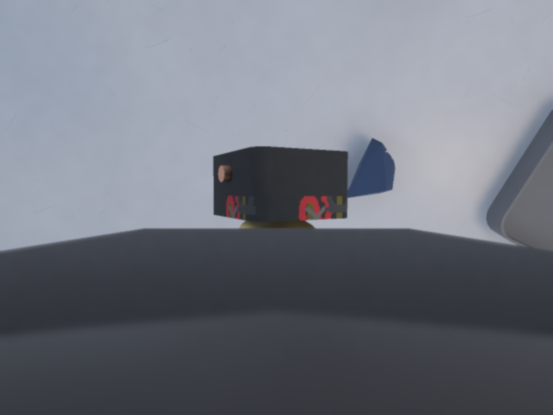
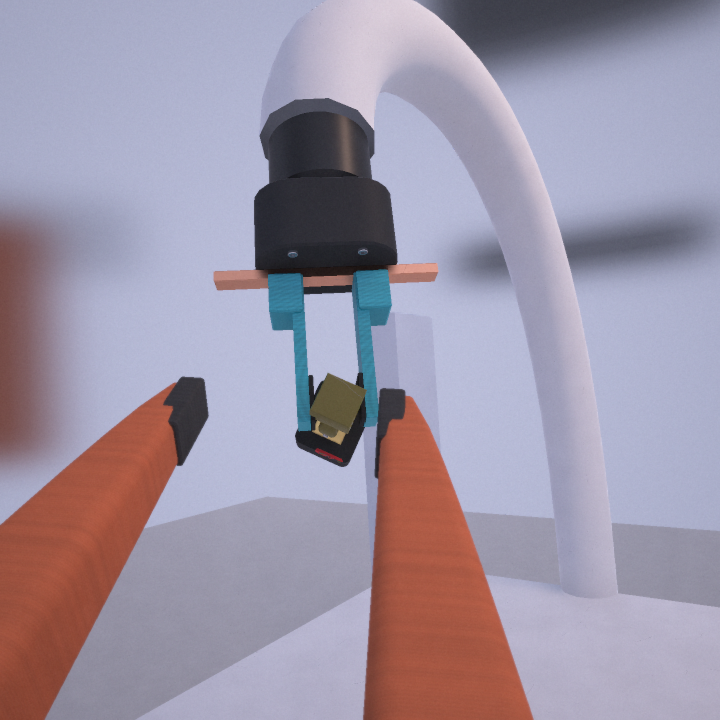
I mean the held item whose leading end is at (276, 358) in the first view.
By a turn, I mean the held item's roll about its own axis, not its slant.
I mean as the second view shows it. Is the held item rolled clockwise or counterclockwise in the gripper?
Clockwise
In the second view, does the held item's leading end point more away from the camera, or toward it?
Toward
